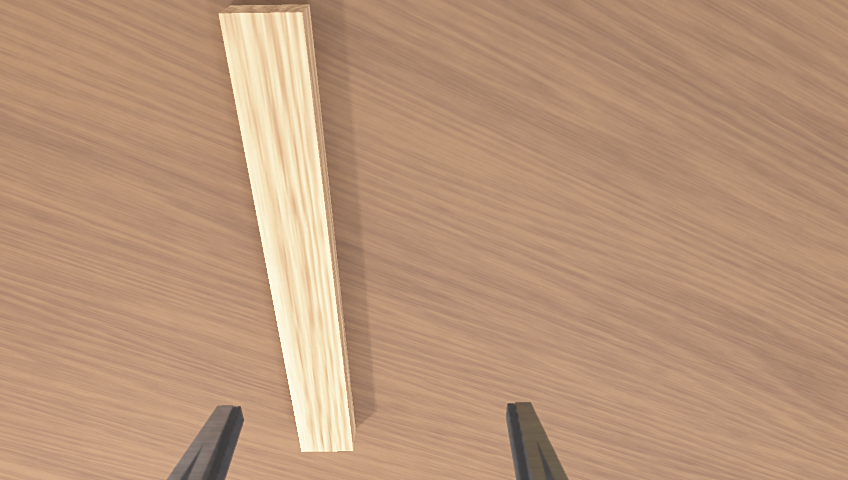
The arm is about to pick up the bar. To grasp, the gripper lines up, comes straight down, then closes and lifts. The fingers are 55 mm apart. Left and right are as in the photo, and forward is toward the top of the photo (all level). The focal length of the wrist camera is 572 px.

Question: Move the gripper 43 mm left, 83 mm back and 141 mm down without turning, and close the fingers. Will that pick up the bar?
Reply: Yes.

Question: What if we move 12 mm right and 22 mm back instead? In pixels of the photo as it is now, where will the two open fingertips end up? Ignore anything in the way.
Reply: (310, 478) and (549, 476)

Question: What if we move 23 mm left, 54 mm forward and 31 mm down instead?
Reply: (125, 110) and (395, 108)

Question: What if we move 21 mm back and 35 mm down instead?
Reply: (288, 366) and (484, 364)

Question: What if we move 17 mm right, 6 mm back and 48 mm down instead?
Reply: (350, 294) and (543, 292)

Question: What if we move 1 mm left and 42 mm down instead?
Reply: (280, 291) and (483, 289)

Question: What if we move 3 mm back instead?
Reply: (245, 422) and (505, 419)
